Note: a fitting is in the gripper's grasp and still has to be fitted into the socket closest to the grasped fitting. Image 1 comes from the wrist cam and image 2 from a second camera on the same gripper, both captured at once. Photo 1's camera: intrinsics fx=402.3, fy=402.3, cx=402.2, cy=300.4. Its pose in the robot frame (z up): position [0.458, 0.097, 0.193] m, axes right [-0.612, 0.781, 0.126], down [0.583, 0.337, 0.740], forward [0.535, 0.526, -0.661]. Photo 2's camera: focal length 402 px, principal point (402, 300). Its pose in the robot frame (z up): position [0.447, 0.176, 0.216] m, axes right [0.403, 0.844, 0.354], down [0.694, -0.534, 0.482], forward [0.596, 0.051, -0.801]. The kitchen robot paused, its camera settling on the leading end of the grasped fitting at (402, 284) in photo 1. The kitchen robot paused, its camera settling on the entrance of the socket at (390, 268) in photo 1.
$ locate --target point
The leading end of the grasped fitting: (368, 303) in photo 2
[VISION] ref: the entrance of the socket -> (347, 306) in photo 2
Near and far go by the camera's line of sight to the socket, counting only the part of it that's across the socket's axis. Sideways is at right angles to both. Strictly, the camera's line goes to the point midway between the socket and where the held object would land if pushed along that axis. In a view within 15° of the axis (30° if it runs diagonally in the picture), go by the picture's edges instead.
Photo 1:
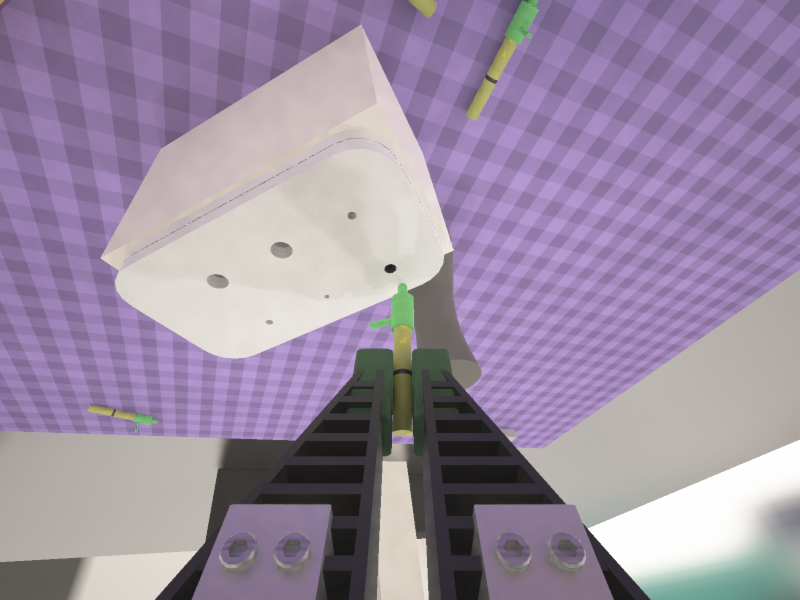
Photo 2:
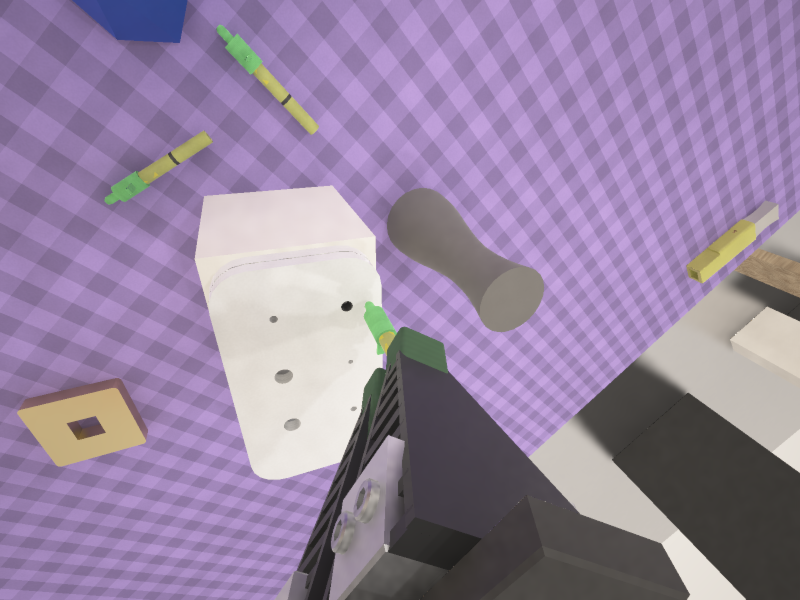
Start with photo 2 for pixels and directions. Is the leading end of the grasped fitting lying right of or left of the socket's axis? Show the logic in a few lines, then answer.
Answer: Leading end at (368, 303), socket at (347, 306)
Gap along the axis ≈ 2.2 mm
Pushed straight in, it lands at (366, 300)
Its miss has a component of 19.7 px right
Scale that way ≈ 2.66 px/mm
Offset = 19.7 / 2.66 = 7.4 mm
So: right
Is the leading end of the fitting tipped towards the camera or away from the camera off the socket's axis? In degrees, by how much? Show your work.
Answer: If it were straight, the fitting would be seen about 34° from end-on
It's seen about 44° from end-on
Its back end leans 44 - 34 = 10° away from the camera, so its leading end points towards the camera
So: towards, 10°
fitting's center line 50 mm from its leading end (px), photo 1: (402, 419)
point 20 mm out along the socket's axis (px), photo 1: (397, 311)
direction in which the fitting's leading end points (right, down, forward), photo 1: [0.00, -0.82, 0.58]
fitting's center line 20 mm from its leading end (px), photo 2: (387, 339)
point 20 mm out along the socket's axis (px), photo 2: (361, 335)
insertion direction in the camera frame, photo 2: [-0.35, -0.48, 0.80]
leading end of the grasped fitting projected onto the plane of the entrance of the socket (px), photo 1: (401, 280)
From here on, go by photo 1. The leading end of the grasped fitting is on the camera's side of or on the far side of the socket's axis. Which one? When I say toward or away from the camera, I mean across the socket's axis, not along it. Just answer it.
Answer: far side
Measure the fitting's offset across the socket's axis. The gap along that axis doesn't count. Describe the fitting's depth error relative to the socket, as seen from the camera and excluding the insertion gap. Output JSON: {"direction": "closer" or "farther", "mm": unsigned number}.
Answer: {"direction": "farther", "mm": 6.8}
